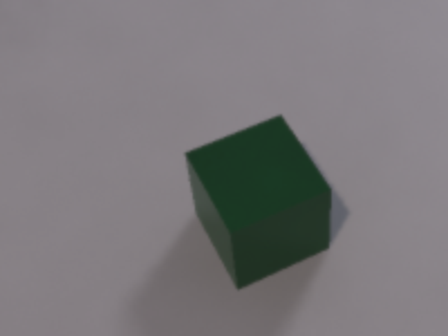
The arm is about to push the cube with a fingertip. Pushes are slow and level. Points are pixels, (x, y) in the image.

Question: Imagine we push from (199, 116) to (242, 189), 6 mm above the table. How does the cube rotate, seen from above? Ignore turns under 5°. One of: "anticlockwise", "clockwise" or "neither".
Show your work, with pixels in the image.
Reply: In the image, it goes mostly down.
The center of mass is at (259, 202). Projected to the push's height, it's at (260, 216).
The push's line passes through the center of mass.
Pushing down, through the center of mass, slides it with almost no turn.
Answer: neither
